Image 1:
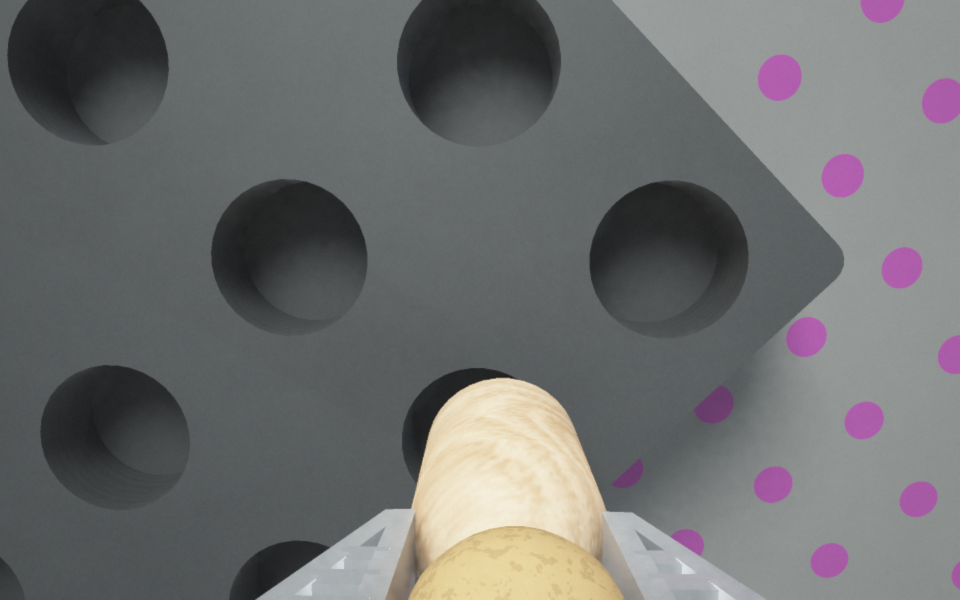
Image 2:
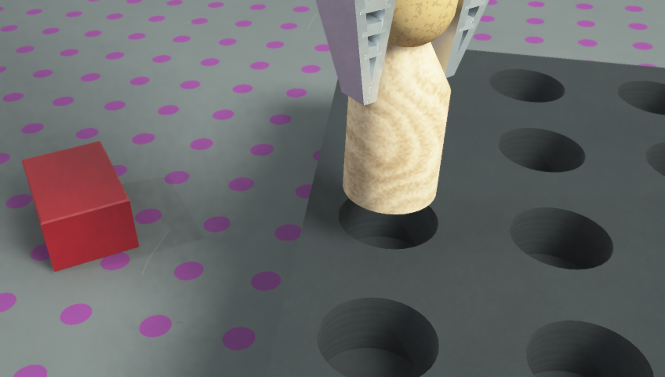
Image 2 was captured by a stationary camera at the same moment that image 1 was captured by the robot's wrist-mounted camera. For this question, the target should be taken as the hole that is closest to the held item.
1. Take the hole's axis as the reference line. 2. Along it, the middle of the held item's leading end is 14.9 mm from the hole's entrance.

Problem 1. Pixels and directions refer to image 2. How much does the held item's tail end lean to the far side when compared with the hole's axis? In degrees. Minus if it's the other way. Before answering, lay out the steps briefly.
If it were straight, the held item would be seen about 57° from end-on
It's seen about 56° from end-on
Its tail end leans 57 - 56 = 1° to the near side, so its leading end points to the far side
So: -1

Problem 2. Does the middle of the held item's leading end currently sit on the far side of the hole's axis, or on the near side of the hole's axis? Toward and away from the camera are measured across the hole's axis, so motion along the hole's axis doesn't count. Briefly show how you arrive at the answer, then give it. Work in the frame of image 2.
Image 2: leading end at (389, 188), hole at (388, 218)
Image 1: leading end at (502, 450), hole at (477, 442)
Let g be the gap along the axis, d the offset away from image 2's camera, and s the offset to the right in image 2
s ≈ -0.7 mm
In image 2 it looks 8.6 mm out along the axis: 0.81 g + 0.58 d = 8.6
In image 1 it looks 4.6 mm across the axis (right is positive): -0.68 d - 0.74 s = 4.6
Solving: g = 14.9 mm, d = -6.0 mm
So: Near side

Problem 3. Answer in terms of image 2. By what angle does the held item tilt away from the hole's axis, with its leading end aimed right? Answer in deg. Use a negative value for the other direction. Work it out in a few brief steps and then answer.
Leading end at (389, 188)
50 mm back along its center line: (406, 24)
If it were straight, that would be at (407, 24)
The difference has a component of 1.5 px left
At about 3.95 px/mm, that's 1.5 / 3.95 = 0.4 mm
Its tail end leans asin(0.4 / 50) = 0° that way
So: 0
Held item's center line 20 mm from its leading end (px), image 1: (505, 497)
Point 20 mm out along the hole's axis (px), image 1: (475, 481)
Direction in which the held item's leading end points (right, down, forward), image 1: [0.01, -0.14, 0.99]
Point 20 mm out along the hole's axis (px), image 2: (394, 162)
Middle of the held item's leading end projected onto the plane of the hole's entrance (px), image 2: (384, 229)
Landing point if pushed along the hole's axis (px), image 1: (501, 424)
